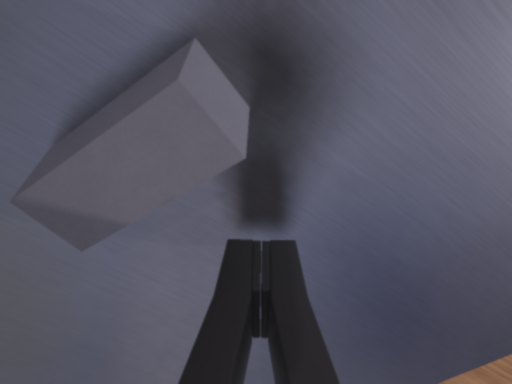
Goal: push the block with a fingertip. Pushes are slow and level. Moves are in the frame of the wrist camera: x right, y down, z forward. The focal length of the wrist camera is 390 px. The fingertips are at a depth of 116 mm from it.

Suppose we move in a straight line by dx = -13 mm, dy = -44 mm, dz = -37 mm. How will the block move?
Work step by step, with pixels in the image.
The push goes from (261, 266) to (201, 82).
In the image, it goes mostly up.
The center of mass is at (134, 152). Projected to the push's height, it's at (131, 158).
The push's line passes right of the center of mass.
Pushing up, right of the center of mass, turns it counterclockwise.
Answer: It slides, and turns counterclockwise by about 45° (seen from above).
